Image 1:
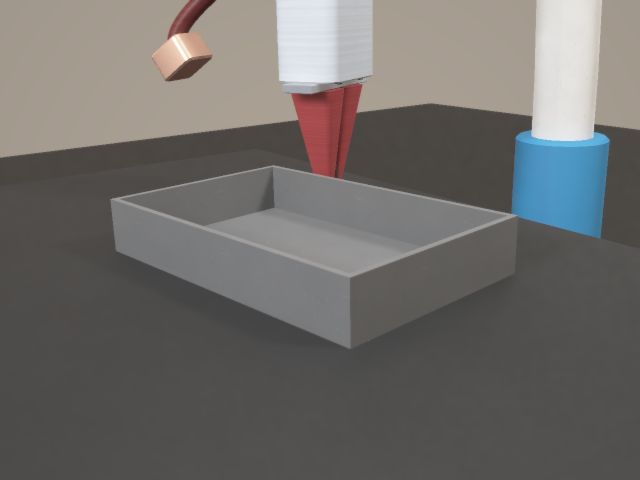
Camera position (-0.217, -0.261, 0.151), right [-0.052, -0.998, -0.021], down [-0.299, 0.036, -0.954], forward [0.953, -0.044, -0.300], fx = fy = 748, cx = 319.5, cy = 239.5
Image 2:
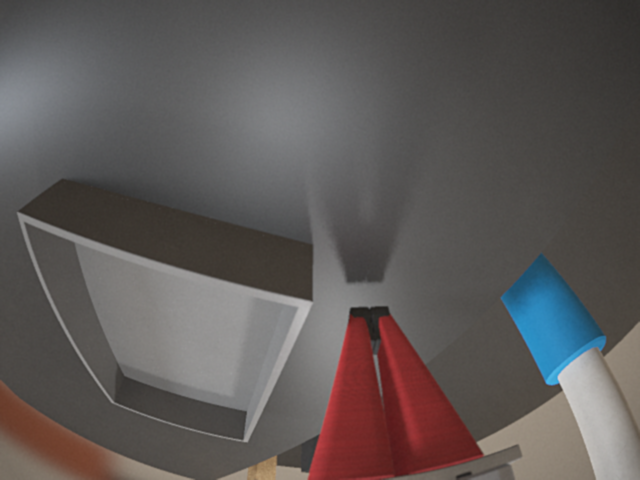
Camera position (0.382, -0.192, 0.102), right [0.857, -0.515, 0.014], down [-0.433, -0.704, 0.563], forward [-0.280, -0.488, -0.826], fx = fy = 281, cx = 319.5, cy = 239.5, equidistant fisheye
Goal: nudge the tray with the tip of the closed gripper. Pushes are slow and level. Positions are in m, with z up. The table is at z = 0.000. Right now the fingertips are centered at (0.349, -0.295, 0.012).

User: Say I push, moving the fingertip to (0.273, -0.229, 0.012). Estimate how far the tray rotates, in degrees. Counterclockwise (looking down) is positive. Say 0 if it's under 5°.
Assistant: 27

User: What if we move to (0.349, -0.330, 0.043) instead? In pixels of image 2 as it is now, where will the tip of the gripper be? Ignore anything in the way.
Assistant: (401, 392)
